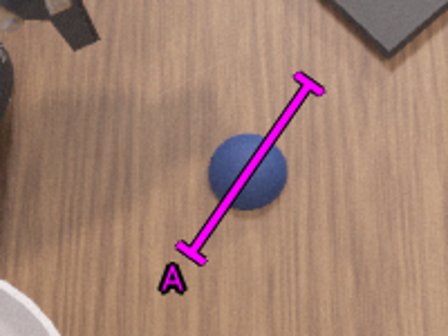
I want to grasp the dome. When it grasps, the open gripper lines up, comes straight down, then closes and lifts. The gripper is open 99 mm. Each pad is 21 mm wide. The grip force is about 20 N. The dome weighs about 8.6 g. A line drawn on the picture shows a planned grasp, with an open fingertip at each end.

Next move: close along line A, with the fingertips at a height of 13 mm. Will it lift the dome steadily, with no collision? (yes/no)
no
